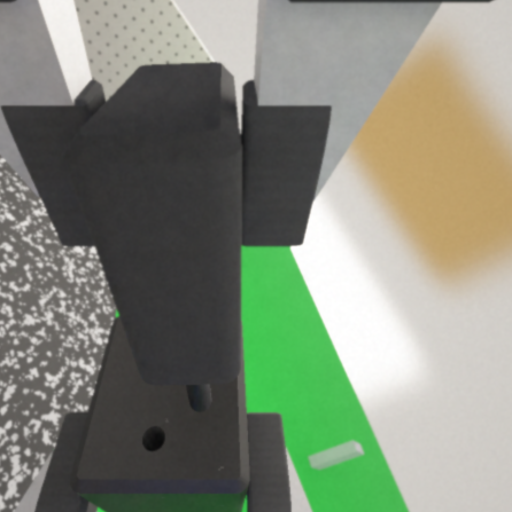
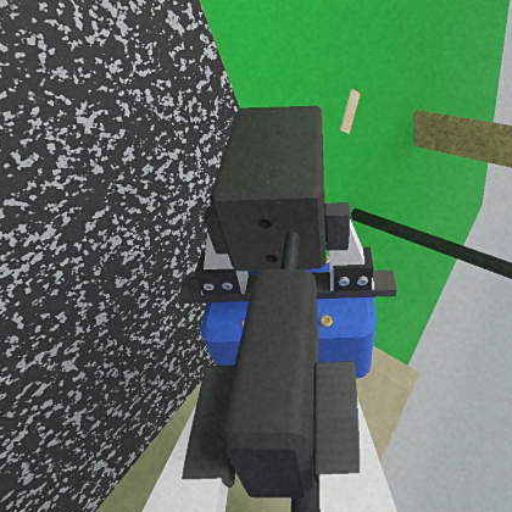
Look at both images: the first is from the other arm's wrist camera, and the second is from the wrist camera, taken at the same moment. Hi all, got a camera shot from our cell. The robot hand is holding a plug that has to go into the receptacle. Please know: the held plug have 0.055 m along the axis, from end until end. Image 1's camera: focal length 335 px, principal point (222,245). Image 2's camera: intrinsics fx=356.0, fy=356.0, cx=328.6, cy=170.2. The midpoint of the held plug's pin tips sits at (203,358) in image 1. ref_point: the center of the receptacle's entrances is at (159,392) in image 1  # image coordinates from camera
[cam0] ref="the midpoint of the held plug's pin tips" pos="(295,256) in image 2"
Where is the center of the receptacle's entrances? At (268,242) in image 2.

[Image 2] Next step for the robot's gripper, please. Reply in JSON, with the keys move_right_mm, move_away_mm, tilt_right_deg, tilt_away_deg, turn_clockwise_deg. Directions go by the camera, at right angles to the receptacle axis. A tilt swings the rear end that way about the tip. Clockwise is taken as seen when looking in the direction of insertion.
{"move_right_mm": -9.4, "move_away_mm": 5.2, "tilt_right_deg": 3, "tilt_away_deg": 5, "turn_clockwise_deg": 0}
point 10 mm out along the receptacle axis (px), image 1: (153,372)
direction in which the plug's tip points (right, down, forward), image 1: [0.03, 0.78, 0.62]
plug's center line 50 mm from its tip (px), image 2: (273,444)
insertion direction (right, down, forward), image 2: [-0.03, -0.65, 0.76]
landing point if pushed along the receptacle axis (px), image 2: (296,234)
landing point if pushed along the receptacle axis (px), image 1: (204,377)
